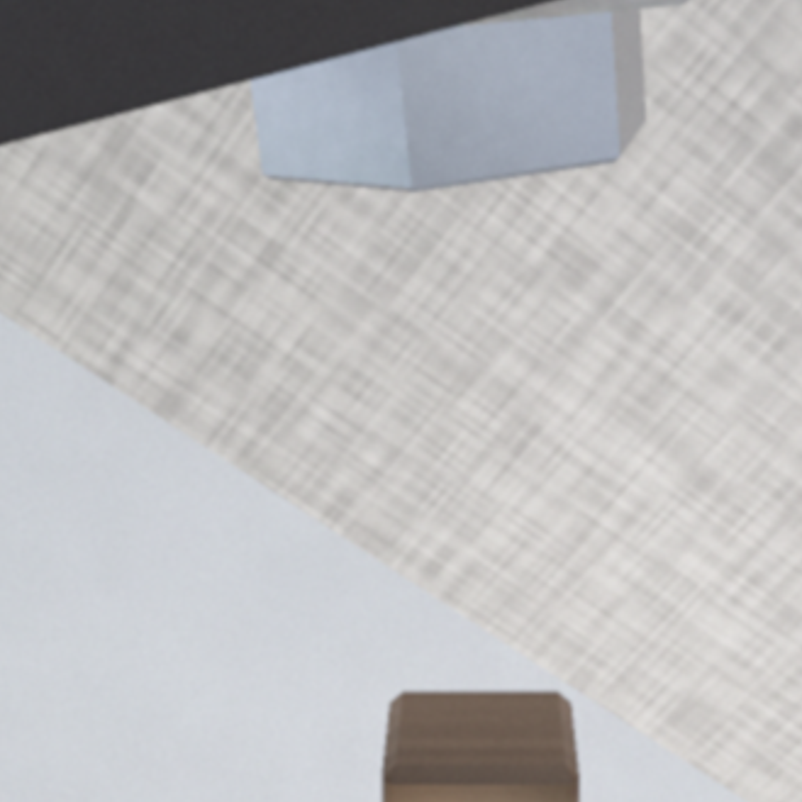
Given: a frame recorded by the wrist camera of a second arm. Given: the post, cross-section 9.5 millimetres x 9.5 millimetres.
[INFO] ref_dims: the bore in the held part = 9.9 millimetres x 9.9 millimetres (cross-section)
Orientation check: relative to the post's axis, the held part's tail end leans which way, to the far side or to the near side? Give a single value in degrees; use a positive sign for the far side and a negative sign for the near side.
-2
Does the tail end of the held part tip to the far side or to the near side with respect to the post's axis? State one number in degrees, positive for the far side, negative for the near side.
-2
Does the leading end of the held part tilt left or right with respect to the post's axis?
right
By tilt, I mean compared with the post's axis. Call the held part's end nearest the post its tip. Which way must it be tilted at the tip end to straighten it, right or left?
left
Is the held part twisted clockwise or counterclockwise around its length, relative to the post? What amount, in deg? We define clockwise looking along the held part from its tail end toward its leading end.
counterclockwise, 18°
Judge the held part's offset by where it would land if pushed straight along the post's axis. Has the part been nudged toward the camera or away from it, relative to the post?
Away from it
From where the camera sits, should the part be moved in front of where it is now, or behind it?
in front
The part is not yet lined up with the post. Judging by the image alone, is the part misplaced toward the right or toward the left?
Toward the left
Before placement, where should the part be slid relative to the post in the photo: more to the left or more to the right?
It should be slid more to the right.
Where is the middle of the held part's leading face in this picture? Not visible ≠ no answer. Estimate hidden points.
(460, 152)
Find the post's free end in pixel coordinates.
(480, 726)
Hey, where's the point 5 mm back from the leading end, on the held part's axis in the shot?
(451, 54)
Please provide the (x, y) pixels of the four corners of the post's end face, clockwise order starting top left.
(402, 691), (558, 691), (565, 764), (395, 764)
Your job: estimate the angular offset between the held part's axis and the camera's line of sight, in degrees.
80°
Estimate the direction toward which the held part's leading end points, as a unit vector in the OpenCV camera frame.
[0.09, 0.94, 0.34]
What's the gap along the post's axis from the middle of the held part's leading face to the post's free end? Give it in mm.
26.5 mm
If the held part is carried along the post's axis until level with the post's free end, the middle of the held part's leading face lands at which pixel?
(462, 624)
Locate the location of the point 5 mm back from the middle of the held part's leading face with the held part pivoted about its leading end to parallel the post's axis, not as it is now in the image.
(460, 53)
